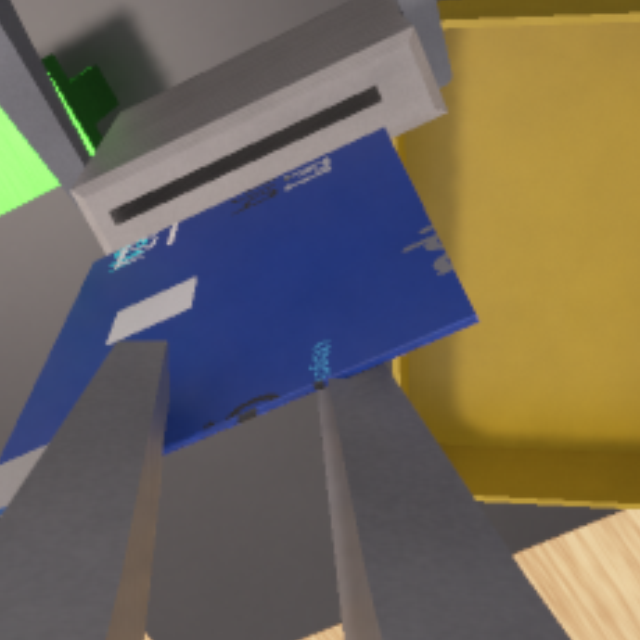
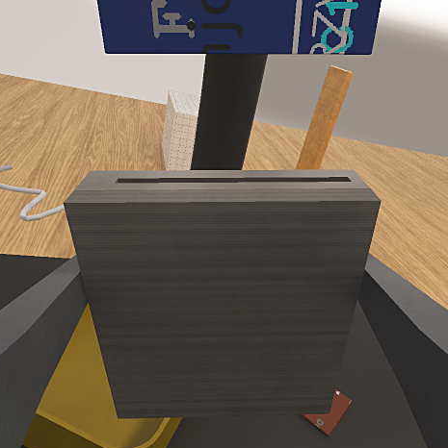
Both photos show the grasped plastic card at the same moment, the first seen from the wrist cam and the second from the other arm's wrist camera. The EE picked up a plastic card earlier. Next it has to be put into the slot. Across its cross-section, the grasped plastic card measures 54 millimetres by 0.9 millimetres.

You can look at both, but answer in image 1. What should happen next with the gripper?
It's lined up and straight, so slide it straight in.
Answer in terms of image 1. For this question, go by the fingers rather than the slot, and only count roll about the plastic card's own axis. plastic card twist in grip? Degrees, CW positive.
-26°
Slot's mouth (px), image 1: (242, 157)
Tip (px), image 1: (236, 197)
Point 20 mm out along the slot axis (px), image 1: (240, 183)
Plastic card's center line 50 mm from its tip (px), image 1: (225, 301)
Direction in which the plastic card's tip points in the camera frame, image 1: [0.00, -0.40, 0.92]
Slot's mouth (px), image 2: (234, 180)
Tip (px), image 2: (239, 54)
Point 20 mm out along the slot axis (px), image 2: (235, 89)
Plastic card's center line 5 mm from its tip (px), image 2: (240, 25)
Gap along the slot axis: 26.6 mm
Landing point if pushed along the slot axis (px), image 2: (237, 179)
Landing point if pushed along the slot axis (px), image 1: (240, 160)
